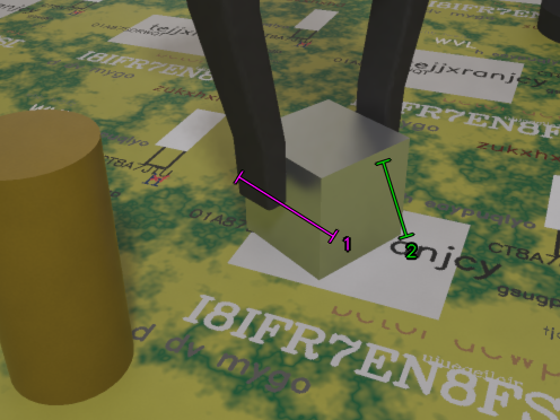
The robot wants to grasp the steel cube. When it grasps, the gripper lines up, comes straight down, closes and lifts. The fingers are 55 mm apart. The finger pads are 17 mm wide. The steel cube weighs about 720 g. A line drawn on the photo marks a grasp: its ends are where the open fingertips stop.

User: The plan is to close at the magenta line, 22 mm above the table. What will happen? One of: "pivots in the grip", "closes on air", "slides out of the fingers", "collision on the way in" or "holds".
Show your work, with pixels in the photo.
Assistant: Open fingertips: (238, 177) and (333, 236)
Way in: clear.
The fingers overlap it by 24 mm from their tips.
Width at the pads: 45 mm
Once gripped, the pads press on it head-on.
Weight: about 720 g
Center of mass: (323, 184), 20 mm horizontally from the middle of where it's gripped
The pads can hold that.
Answer: holds
